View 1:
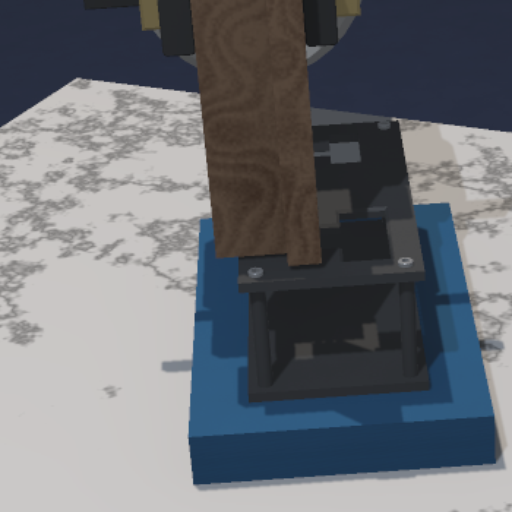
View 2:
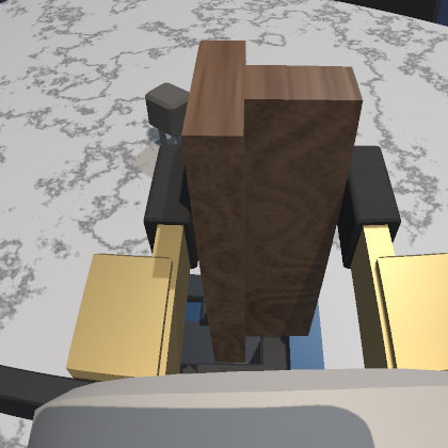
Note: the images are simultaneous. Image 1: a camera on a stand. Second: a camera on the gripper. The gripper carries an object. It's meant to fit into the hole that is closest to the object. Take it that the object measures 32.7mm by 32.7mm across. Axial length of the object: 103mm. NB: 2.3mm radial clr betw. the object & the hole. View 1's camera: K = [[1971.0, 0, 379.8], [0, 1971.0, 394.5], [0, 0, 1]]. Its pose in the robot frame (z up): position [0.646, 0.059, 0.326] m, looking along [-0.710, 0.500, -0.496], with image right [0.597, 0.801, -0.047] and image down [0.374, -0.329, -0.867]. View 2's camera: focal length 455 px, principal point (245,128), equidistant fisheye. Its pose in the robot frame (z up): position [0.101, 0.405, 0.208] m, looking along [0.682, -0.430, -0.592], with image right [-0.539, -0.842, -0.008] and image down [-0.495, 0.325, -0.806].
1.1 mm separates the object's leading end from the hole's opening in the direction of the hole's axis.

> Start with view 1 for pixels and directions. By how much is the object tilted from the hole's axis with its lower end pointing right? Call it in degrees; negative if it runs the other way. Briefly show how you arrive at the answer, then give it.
Lower end at (268,247)
50 mm back along its center line: (255,94)
If it were straight, that would be at (256,97)
The difference has a component of 0.9 px left
At about 3.31 px/mm, that's 0.9 / 3.31 = 0.3 mm
Its rear end leans asin(0.3 / 50) = 0° that way
Final answer: 0
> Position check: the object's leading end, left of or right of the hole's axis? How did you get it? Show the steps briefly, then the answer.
Lower end at (268,247), hole at (329,235)
Gap along the axis ≈ 1.1 mm
Pushed straight in, it lands at (268,250)
Its miss has a component of 61.6 px left
Scale that way ≈ 3.16 px/mm
Offset = 61.6 / 3.16 = 19.5 mm
Final answer: Left
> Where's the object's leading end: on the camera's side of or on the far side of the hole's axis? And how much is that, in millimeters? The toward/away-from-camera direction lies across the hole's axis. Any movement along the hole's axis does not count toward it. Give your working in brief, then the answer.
View 1: lower end at (268,247), hole at (329,235)
View 2: lower end at (262,321), hole at (207,341)
Let g be the gap along the axis, d the offset away from view 1's camera, and s the offset to the right in view 1
s ≈ -19.5 mm
In view 1 it looks -2.4 mm out along the axis: 0.91 g + 0.42 d + 0.01 s = -2.4
In view 2 it looks 3.9 mm out along the axis: 0.46 g - 0.87 d + 0.17 s = 3.9
Solving: g = 1.1 mm, d = -7.7 mm
Final answer: Camera's side, 7.7 mm
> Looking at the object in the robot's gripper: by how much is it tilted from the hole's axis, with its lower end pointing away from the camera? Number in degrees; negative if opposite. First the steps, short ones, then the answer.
If it were straight, the object would be seen about 65° from end-on
It's seen about 68° from end-on
Its rear end leans 68 - 65 = 3° away from the camera, so its lower end points towards the camera
Final answer: -3
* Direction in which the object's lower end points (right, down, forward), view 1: [0.06, 0.90, 0.44]
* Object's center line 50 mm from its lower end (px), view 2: (267,242)
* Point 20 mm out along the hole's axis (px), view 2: (203,313)
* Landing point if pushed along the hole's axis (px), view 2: (262,323)
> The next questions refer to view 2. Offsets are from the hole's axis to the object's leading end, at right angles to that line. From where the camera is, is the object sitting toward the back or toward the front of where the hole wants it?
back
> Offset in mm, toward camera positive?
-6.5 mm
